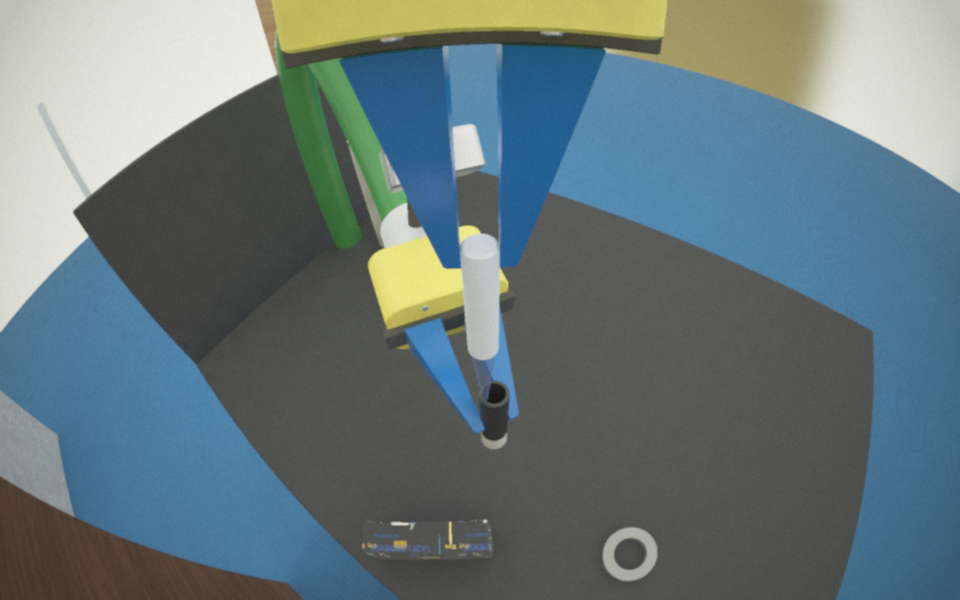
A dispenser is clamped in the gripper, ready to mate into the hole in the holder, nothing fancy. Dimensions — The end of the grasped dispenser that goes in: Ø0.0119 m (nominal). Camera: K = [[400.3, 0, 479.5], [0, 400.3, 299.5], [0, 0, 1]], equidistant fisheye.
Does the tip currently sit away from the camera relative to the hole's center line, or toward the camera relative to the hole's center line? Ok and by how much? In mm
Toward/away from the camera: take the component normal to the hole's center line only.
3.7 mm toward

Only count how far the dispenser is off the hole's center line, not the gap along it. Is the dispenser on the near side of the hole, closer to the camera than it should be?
Yes

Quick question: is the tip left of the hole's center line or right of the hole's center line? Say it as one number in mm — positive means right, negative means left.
-5.2
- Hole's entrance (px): (494, 393)
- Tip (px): (485, 399)
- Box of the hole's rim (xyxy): [482, 383, 506, 403]
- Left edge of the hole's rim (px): (482, 393)
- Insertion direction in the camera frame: [0.03, 0.68, 0.73]
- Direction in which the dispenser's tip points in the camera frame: [0.03, 0.68, 0.73]
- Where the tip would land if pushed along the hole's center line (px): (485, 399)
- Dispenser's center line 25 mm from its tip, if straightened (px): (484, 375)
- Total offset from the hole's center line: 6.4 mm
